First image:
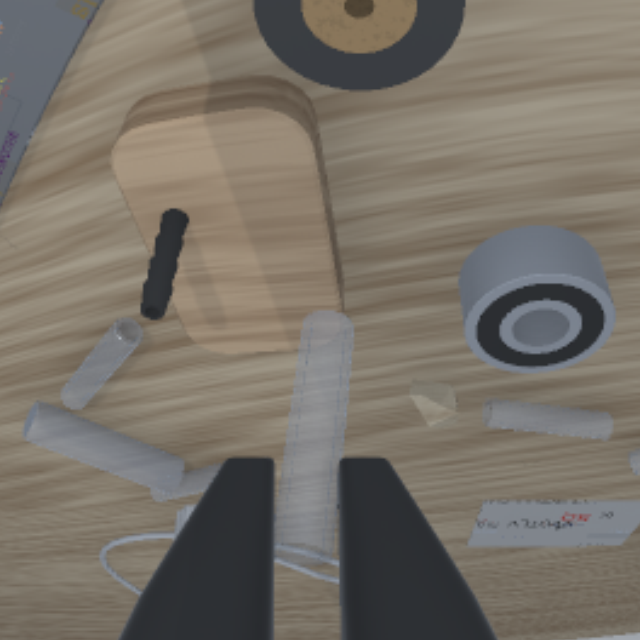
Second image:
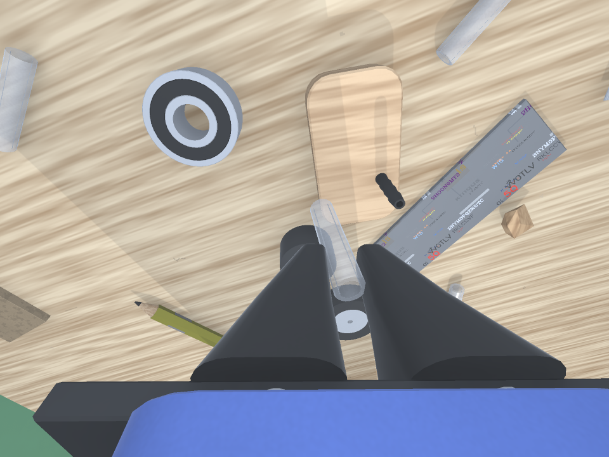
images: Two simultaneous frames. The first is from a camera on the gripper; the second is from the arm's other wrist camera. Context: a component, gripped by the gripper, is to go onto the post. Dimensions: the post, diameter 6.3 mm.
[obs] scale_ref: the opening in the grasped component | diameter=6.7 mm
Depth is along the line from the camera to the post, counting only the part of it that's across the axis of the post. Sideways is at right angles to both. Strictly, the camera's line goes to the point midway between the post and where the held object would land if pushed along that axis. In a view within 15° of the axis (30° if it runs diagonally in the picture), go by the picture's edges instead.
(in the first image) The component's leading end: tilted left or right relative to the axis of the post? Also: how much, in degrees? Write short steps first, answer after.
Leading end at [328, 325]
30 mm back along its center line: [312, 461]
If it were straight, that would be at [323, 463]
The difference has a component of 11.4 px left
At about 5.88 px/mm, that's 11.4 / 5.88 = 1.9 mm
Its tail end leans asin(1.9 / 30) = 4° that way, so its leading end points right
=> 4° right

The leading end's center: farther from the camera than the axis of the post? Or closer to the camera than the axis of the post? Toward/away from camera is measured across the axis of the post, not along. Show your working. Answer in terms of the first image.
The first image: leading end at [328, 325], post at [152, 312]
The second image: leading end at [321, 208], post at [399, 204]
Let g be the gap along the axis, d the offset away from the first image's camera, and s the offset to the right in the first image
s ≈ 34.4 mm
In the first image it looks -5.0 mm out along the axis: 0.78 g + 0.62 d - 0.1 s = -5.0
In the second image it looks -16.7 mm out along the axis: 0.59 g - 0.54 d - 0.61 s = -16.7
Solving: g = 2.3 mm, d = -5.4 mm
=> Closer

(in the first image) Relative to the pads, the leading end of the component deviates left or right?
Right
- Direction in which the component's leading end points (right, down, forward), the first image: [0.12, -0.88, 0.46]
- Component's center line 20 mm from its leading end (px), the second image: [331, 236]
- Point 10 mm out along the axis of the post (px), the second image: [408, 216]
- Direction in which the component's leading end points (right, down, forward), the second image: [-0.13, -0.56, 0.82]
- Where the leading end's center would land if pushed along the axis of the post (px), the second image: [320, 206]
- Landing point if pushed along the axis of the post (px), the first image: [328, 316]

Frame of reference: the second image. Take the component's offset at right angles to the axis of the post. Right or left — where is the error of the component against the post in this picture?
Left
